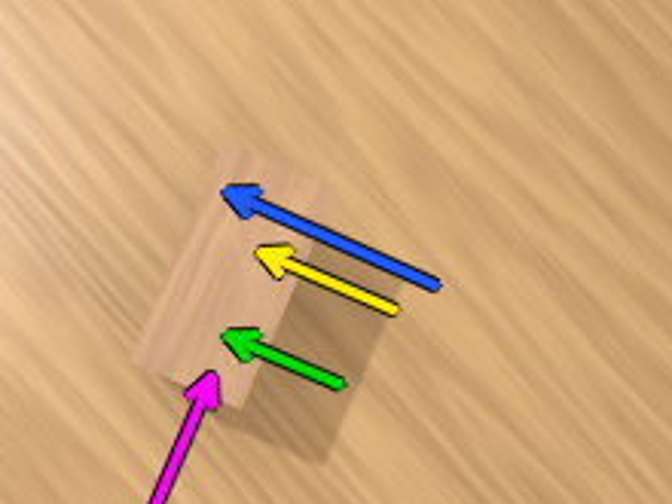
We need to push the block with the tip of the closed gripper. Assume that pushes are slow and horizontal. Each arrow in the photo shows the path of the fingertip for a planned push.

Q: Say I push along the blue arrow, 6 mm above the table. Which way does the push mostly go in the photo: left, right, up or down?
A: left

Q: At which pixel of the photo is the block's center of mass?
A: (231, 284)

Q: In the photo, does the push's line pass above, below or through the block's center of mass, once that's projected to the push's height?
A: Above it

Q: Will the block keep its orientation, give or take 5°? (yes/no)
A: no
